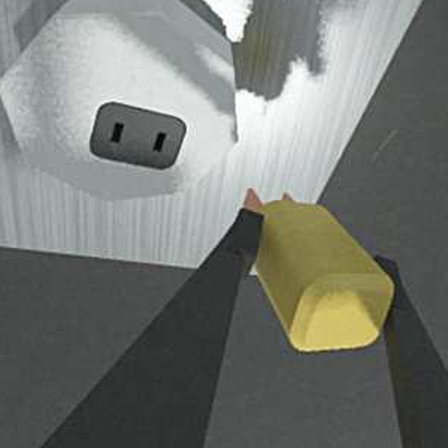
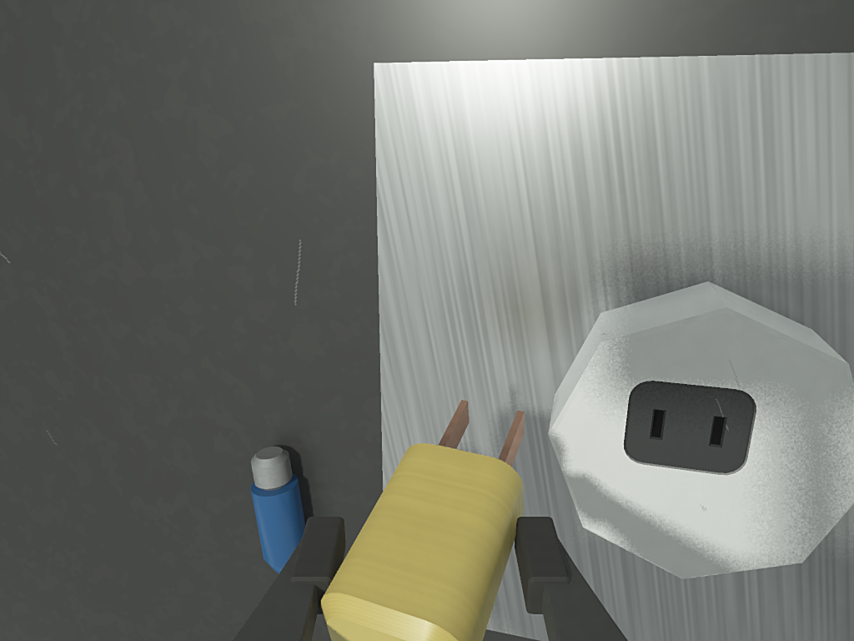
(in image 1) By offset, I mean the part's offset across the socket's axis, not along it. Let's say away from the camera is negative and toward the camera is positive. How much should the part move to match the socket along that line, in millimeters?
+15.7 mm
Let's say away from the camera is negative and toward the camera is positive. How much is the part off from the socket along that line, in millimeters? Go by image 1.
-15.7 mm
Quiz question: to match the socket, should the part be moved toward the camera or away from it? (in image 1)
Toward it
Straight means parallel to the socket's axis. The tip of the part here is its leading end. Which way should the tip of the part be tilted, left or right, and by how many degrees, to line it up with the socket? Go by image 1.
Right, 11 degrees
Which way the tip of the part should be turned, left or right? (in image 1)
It should be turned to the right.
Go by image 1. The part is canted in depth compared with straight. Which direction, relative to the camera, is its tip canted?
Away from the camera
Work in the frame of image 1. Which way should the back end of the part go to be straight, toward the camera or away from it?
Away from the camera, by 13°.
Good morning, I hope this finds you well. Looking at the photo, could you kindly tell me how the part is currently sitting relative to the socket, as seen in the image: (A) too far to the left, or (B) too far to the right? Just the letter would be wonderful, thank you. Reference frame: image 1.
B
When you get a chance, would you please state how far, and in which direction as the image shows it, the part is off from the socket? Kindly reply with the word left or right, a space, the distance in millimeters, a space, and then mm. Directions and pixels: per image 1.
right 39.5 mm
